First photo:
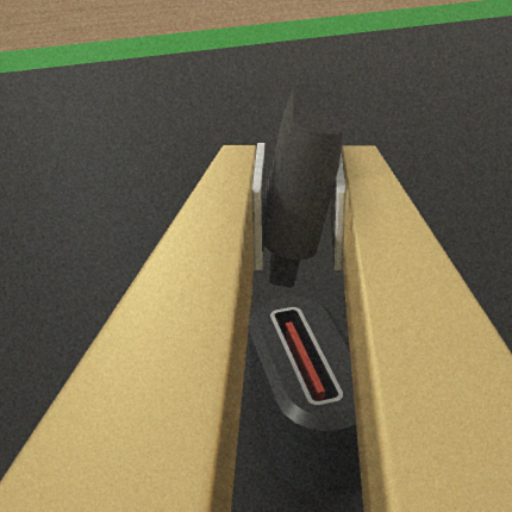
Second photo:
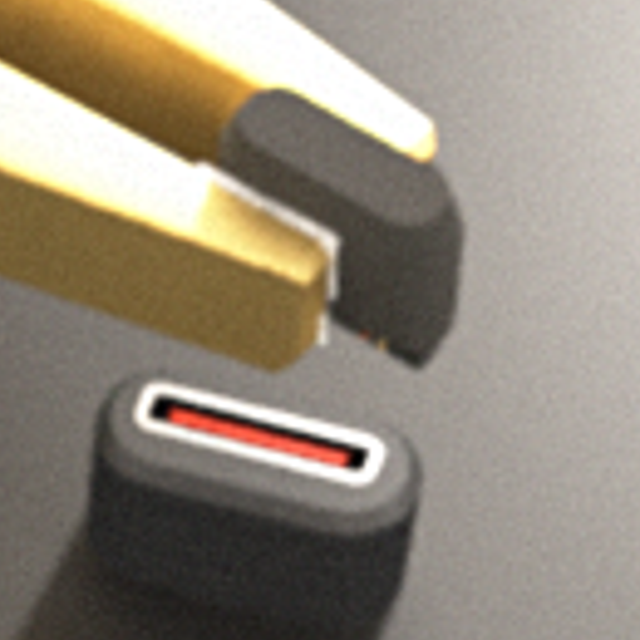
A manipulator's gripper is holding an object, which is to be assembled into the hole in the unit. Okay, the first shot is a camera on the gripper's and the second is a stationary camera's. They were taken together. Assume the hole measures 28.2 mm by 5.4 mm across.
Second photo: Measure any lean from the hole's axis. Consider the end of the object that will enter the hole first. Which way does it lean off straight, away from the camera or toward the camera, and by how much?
Away from the camera, 12°
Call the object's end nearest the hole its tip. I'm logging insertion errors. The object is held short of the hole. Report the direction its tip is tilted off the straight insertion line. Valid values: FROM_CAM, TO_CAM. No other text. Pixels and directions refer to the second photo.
FROM_CAM
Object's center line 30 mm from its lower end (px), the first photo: [316, 108]
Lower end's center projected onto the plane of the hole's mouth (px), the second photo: [314, 430]
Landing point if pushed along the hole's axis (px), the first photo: [283, 335]
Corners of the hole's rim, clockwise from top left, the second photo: [154, 389], [375, 446], [363, 478], [141, 420]
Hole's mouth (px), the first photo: [304, 351]
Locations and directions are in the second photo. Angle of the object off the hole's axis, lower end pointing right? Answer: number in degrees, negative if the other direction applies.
+3
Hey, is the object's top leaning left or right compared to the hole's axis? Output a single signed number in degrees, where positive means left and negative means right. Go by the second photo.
+3
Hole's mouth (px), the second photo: [258, 433]
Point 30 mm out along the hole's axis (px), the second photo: [283, 254]
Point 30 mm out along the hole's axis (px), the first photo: [305, 226]
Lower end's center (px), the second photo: [334, 303]
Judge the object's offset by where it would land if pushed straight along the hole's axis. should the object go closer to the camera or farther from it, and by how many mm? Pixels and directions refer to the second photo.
closer to the camera, 1.5 mm
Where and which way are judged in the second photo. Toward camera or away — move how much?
1.5 mm toward the camera.
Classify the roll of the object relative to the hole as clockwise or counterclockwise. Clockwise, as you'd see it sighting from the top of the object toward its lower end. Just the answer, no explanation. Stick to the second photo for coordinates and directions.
Clockwise
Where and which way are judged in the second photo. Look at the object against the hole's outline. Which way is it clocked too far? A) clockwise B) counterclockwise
A
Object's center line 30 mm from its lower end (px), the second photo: [343, 155]
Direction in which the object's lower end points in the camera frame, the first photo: [-0.20, 0.89, 0.42]
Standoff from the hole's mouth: 21.6 mm
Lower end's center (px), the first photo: [282, 249]
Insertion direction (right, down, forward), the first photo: [0.02, 0.88, 0.47]
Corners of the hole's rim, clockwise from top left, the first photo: [273, 313], [296, 309], [340, 397], [313, 402]
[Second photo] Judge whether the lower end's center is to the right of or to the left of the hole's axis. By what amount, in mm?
Right, 6.7 mm
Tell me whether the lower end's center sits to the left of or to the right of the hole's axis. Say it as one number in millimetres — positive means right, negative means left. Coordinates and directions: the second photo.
+6.7
